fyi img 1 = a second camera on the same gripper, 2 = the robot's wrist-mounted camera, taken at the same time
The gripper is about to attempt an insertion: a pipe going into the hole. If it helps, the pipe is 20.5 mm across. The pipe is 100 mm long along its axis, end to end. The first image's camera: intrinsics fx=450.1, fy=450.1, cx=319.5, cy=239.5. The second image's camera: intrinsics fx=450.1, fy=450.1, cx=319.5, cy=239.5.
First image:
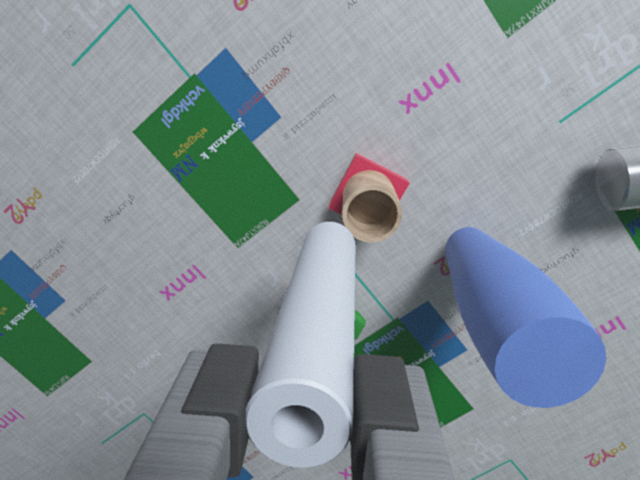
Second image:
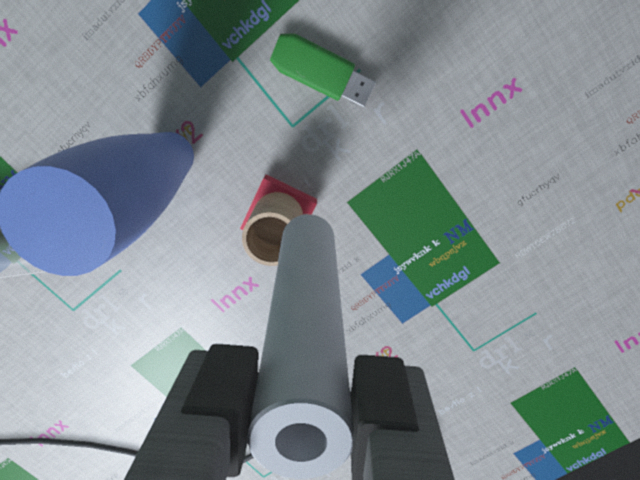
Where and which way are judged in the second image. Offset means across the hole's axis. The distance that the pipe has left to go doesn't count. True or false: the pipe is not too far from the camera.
True
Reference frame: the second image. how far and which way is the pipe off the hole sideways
15.3 mm right
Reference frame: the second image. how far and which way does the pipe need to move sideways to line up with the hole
15.3 mm left
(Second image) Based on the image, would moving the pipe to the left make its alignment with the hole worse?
No
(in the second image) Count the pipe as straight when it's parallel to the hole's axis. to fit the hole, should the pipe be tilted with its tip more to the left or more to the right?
right
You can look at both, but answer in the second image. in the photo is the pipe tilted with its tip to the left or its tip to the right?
left
